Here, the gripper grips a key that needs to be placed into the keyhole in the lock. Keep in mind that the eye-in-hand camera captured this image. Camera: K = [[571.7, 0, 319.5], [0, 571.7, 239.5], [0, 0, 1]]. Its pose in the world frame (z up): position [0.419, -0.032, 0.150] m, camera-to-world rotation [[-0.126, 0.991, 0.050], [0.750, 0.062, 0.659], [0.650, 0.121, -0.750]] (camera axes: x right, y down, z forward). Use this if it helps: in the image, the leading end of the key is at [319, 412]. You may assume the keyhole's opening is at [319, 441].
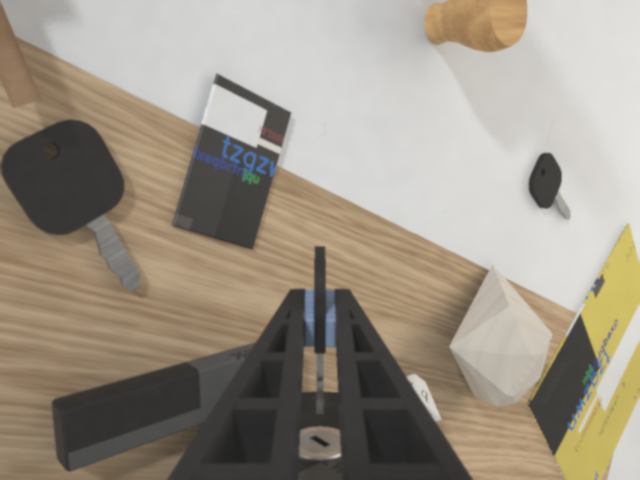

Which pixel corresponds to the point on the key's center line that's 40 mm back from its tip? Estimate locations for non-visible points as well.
[319, 280]

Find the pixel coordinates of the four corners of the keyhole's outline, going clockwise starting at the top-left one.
[308, 438], [315, 435], [331, 444], [324, 447]

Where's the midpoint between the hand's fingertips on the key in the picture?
[319, 301]

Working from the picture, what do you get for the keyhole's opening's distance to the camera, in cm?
17.1 cm

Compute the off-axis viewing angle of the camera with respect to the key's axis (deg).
55°

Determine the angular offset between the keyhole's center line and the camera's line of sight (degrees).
61°

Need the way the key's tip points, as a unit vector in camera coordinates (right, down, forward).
[0.00, 0.95, 0.32]

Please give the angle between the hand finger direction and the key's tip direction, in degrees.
90°

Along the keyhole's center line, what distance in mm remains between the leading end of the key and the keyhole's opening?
8.4 mm

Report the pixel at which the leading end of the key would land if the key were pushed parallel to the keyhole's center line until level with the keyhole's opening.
[320, 439]

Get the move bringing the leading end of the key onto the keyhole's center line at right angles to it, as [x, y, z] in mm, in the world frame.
[0.1, -0.6, 0.6]

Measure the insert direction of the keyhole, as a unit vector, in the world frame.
[0.98, 0.17, 0.00]

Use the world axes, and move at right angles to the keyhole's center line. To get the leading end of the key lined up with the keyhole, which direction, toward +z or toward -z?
+z

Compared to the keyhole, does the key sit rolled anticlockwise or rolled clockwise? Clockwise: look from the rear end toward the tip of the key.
Clockwise

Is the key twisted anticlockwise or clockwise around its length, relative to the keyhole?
Clockwise

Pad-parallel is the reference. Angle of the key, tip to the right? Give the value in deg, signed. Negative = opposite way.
0

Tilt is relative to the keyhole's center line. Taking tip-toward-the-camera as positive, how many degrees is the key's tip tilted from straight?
-9 degrees

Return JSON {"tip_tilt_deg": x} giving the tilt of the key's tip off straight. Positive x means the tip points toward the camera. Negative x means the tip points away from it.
{"tip_tilt_deg": -9}
